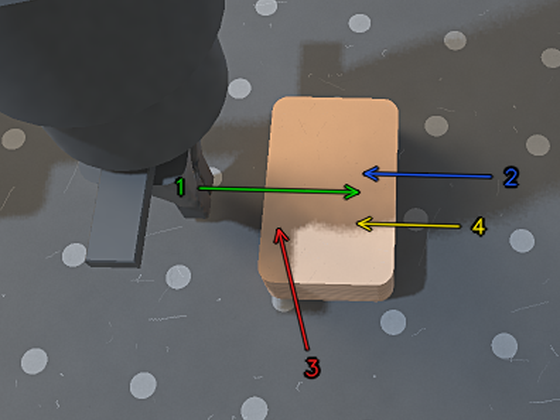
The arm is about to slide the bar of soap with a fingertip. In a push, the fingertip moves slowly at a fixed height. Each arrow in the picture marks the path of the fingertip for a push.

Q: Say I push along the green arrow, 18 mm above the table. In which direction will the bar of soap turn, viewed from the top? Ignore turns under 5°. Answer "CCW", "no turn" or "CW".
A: no turn
